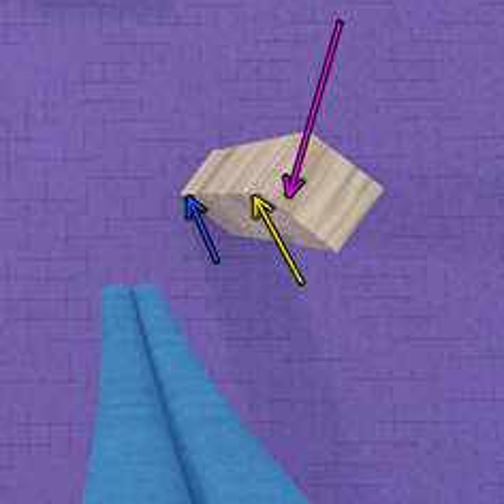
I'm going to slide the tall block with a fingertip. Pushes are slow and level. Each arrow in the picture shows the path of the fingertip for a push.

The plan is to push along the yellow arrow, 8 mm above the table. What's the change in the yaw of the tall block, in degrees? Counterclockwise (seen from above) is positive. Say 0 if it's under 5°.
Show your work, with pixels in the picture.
The push goes from (301, 282) to (255, 198).
In the picture, it goes mostly up.
The center of mass is at (263, 191). Projected to the push's height, it's at (227, 192).
The push's line passes right of the center of mass.
Pushing up, right of the center of mass, turns it counterclockwise.
Answer: 18
